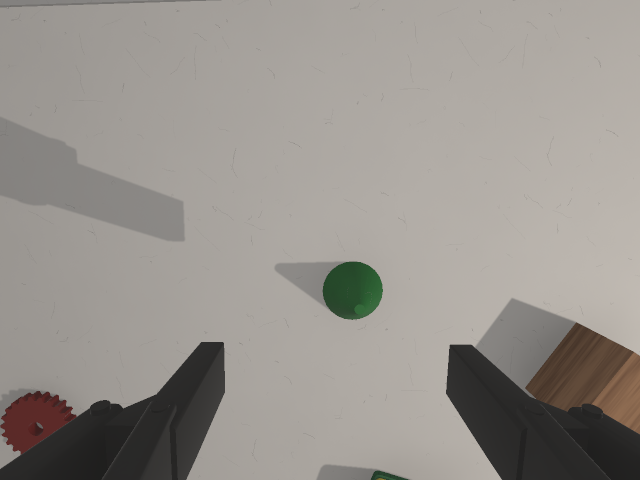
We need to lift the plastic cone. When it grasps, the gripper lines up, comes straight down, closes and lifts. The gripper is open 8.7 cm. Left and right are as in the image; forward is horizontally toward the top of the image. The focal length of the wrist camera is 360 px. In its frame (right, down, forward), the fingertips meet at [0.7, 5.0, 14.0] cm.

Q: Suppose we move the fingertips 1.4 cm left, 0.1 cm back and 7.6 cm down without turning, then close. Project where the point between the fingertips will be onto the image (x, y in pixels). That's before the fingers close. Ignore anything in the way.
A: [306, 306]

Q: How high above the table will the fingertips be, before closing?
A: 2.5 cm

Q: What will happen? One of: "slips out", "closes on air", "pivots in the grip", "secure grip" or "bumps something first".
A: secure grip
